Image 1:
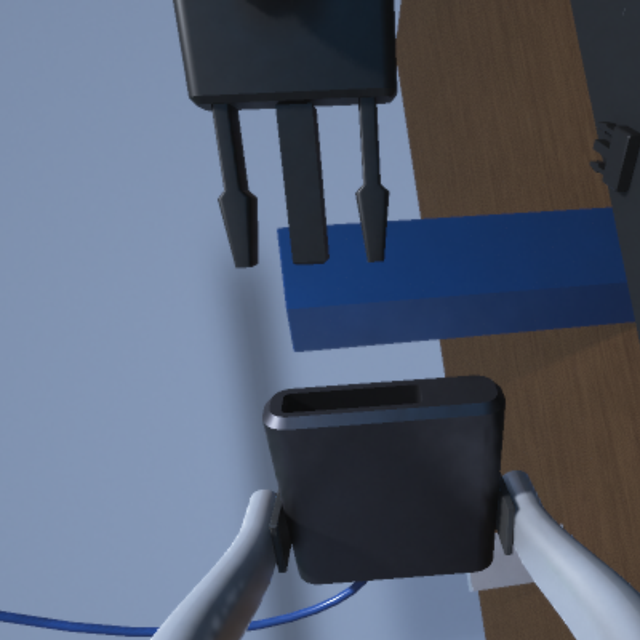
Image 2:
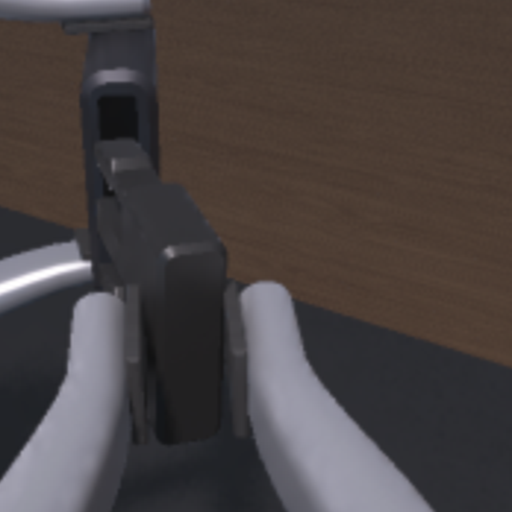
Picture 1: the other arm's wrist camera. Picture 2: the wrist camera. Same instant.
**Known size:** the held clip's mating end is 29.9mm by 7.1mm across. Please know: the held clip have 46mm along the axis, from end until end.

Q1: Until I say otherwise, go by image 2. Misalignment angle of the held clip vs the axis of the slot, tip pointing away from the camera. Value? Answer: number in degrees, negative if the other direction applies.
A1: 0
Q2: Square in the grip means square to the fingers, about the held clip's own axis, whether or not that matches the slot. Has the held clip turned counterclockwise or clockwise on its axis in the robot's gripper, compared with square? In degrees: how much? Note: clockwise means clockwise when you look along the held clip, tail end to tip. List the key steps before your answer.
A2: Across its tip, its midline runs from (96, 212) to (135, 208)
Square in the fingers, that would run from (96, 214) to (135, 206)
So it's rolled about 4° clockwise
Answer: clockwise, 4 deg
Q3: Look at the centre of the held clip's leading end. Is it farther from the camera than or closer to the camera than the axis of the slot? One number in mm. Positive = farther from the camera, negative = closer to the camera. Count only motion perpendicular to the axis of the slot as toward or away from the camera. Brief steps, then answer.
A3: Image 2: tip at (115, 210), slot at (120, 166)
Image 1: tip at (311, 263), slot at (352, 398)
Let g be the gap along the axis, d the offset away from image 2's camera, and s the offset to the right in image 2
s ≈ -0.6 mm
In image 2 it looks 7.8 mm out along the axis: 0.4 g + 0.92 d = 7.8
In image 1 it looks 25.5 mm out along the axis: 0.85 g - 0.08 d + 0.52 s = 25.5
Solving: g = 29.9 mm, d = -4.5 mm
Answer: -4.5
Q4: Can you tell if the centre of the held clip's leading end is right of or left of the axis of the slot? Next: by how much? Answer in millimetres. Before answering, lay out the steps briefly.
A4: Tip at (115, 210), slot at (120, 166)
Gap along the axis ≈ 29.9 mm
Pushed straight in, it lands at (118, 145)
Its miss has a component of 2.8 px left
Scale that way ≈ 4.98 px/mm
Offset = 2.8 / 4.98 = 0.6 mm
Answer: left, 0.6 mm
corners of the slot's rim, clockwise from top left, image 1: (283, 394), (420, 384), (423, 402), (280, 413)
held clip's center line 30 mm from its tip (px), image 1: (292, 68)
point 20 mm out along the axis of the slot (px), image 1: (342, 311)
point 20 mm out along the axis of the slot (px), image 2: (119, 209)
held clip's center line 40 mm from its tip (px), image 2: (179, 328)
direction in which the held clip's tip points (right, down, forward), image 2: [-0.30, -0.48, 0.83]
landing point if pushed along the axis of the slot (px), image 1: (331, 400)
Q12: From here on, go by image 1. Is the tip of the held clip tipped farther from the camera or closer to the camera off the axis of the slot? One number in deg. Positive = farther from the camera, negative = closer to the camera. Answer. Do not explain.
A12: -14
